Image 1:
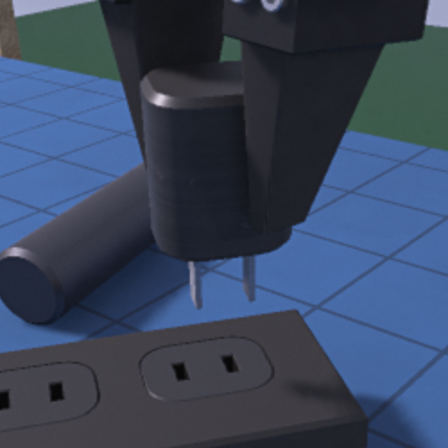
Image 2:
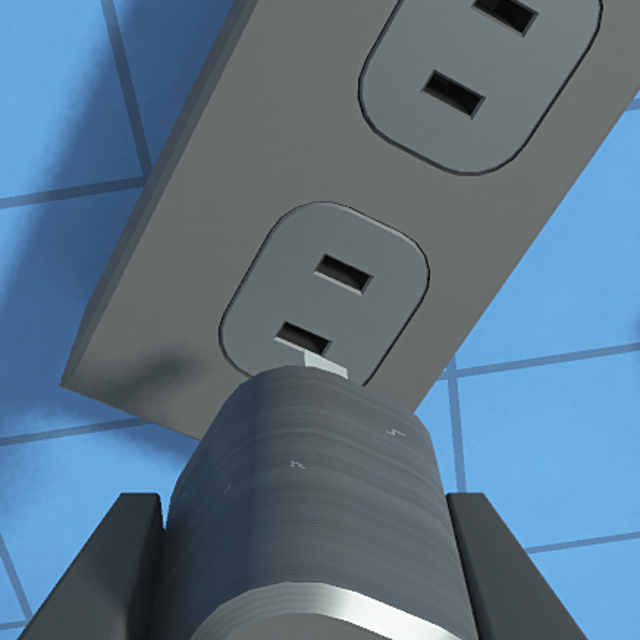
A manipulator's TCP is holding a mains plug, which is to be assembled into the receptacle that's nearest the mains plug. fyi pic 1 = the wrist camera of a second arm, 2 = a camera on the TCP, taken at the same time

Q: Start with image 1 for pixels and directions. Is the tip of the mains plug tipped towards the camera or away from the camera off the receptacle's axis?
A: away
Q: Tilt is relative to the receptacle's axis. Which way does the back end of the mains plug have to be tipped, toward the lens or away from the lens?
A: Away from the lens
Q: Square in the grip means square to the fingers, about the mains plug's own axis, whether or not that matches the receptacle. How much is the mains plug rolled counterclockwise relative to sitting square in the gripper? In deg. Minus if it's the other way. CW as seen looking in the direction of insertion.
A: -29
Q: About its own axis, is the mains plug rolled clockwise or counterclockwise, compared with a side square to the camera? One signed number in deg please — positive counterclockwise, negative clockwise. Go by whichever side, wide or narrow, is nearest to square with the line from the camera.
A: 12
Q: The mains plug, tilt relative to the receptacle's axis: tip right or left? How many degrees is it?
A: 0 degrees
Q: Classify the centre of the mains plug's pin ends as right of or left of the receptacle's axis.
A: right
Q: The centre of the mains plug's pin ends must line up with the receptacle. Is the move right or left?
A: left
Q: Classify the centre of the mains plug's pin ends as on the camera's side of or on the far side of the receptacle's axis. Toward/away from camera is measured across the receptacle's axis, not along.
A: camera's side
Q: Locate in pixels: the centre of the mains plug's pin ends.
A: (223, 299)
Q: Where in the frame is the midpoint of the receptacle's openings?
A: (206, 367)
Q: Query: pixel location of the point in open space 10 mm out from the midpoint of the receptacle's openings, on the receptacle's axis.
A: (204, 332)
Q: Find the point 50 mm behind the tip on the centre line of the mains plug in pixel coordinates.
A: (216, 86)
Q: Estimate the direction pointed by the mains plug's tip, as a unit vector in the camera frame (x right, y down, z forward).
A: [0.01, 0.82, 0.57]
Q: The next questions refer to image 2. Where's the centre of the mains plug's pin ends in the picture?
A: (299, 397)
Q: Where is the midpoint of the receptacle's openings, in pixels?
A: (323, 308)
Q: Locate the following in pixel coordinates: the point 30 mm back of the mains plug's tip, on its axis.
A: (301, 556)
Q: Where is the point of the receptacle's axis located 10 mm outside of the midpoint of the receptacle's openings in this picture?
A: (327, 341)
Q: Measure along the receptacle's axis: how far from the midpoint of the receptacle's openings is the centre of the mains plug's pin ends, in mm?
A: 20 mm
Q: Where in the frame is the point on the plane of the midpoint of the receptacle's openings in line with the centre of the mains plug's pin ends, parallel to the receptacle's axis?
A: (293, 323)
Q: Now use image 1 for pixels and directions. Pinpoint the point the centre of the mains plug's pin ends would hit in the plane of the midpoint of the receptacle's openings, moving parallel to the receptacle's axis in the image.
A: (225, 370)
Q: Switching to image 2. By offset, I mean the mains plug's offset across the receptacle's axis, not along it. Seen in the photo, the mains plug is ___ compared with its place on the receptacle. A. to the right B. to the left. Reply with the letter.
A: B
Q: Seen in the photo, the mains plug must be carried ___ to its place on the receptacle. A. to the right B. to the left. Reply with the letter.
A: A
